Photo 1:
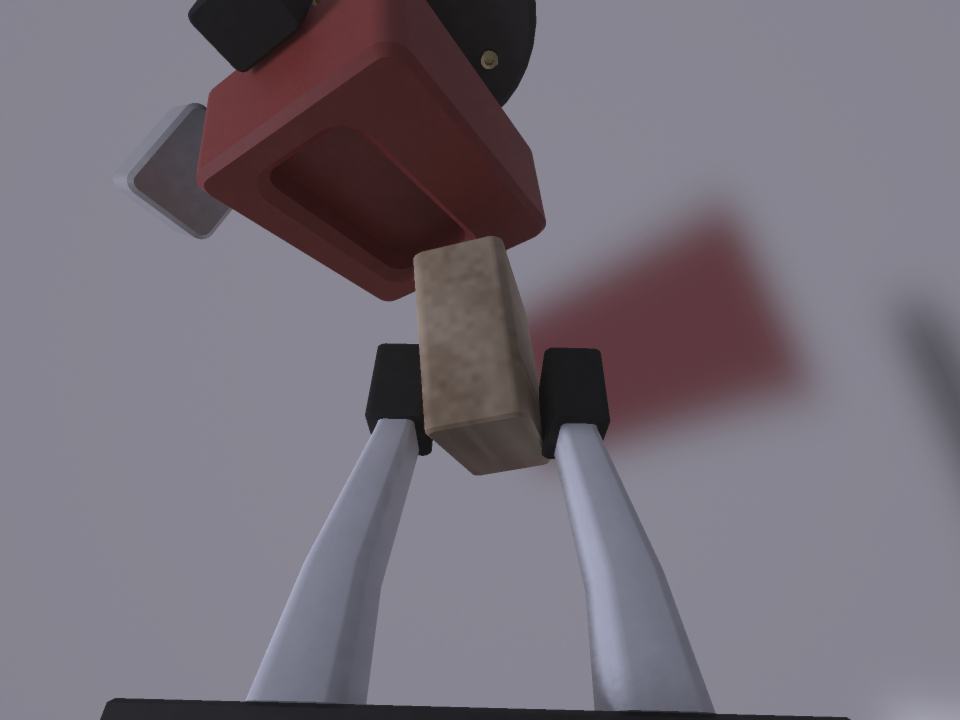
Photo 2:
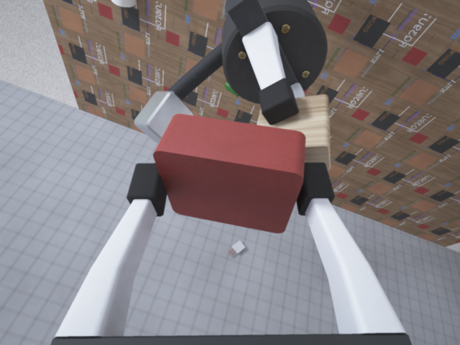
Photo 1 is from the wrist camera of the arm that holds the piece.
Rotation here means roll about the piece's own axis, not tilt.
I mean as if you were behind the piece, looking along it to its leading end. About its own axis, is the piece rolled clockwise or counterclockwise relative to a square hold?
Counterclockwise
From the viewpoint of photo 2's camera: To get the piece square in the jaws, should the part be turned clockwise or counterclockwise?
Counterclockwise
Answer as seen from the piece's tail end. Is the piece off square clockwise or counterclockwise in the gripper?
Counterclockwise
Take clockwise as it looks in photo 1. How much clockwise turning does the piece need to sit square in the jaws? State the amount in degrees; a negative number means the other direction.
13
